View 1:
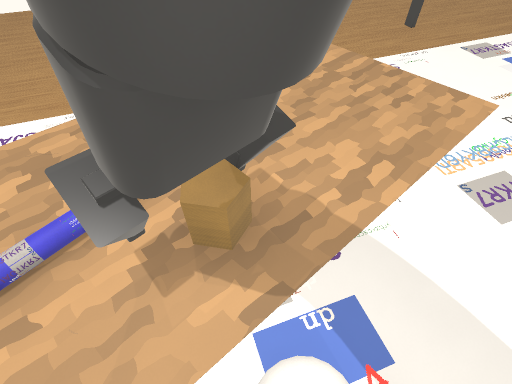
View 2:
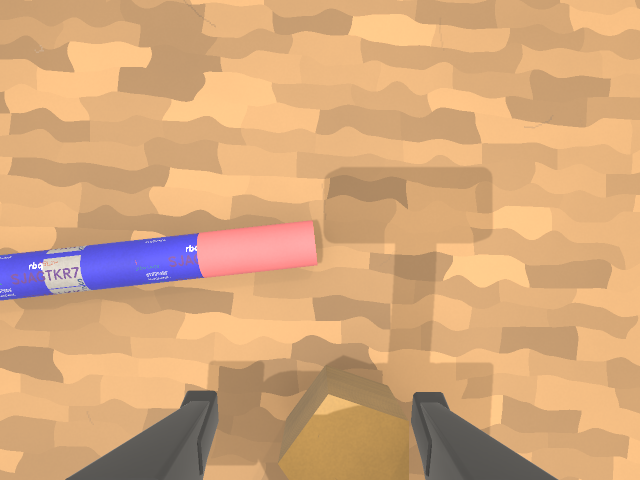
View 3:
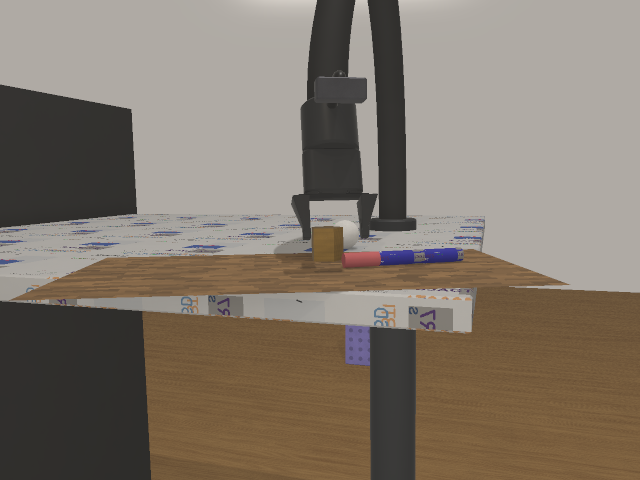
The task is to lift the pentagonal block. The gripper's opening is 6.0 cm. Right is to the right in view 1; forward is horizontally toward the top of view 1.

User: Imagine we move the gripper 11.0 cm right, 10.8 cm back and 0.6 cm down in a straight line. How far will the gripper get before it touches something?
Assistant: About 8.5 cm
